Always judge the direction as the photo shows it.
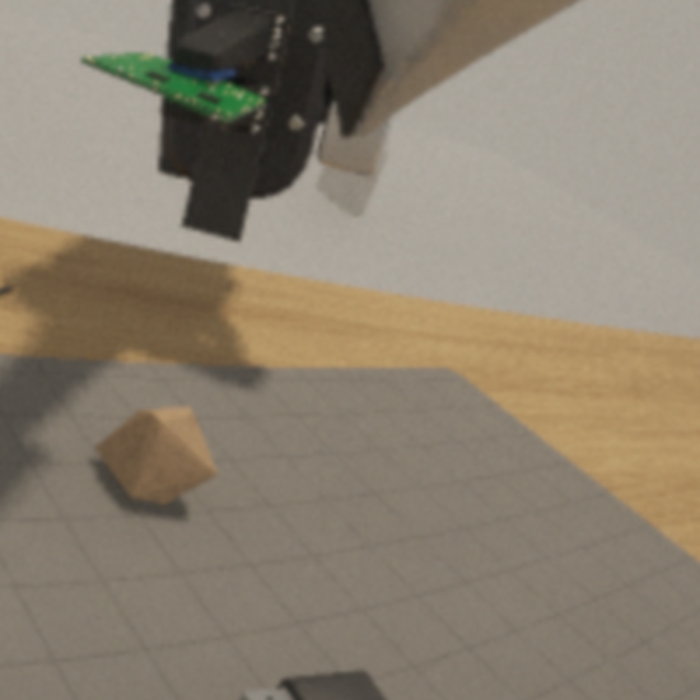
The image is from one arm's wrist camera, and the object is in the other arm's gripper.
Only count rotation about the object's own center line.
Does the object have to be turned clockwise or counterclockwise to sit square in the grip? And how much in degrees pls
8° counterclockwise
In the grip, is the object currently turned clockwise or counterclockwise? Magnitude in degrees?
8° clockwise
